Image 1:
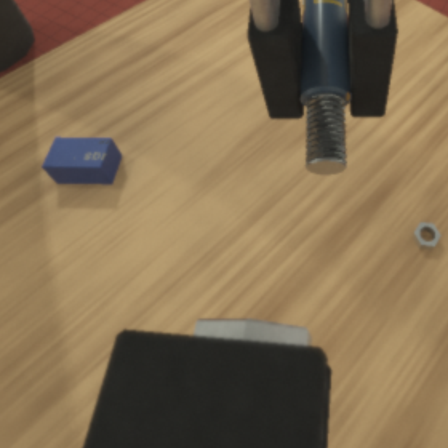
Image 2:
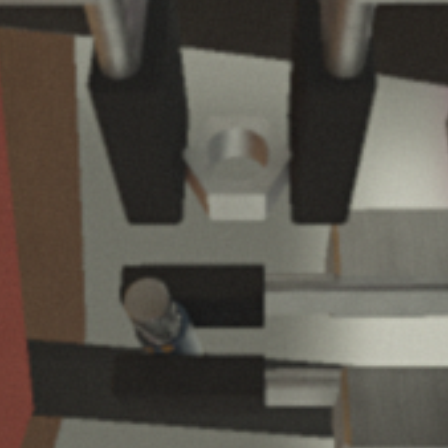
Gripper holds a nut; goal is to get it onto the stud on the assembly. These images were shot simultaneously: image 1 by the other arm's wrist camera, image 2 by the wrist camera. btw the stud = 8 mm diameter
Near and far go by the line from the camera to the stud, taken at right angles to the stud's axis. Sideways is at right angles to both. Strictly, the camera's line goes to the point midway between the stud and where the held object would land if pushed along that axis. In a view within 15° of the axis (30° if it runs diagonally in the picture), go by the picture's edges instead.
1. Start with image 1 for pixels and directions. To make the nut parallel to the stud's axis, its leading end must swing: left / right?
Left

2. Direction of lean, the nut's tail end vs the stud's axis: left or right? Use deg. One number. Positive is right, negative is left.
-5

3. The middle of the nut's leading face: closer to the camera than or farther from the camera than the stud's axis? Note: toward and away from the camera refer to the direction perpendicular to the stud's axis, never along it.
Closer

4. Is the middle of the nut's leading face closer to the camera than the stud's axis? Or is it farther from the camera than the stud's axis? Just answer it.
Closer

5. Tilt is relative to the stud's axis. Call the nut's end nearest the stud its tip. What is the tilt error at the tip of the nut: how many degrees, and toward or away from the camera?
3° away from the camera
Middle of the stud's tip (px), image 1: (326, 168)
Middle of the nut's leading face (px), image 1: (257, 326)
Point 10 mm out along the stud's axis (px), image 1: (326, 223)
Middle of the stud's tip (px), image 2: (146, 299)
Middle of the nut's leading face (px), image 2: (237, 181)
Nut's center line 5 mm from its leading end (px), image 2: (237, 161)
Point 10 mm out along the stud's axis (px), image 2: (133, 278)
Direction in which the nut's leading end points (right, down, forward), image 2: [0.02, 0.53, 0.85]
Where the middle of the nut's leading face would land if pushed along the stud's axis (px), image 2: (251, 253)
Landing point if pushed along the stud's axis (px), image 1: (270, 126)
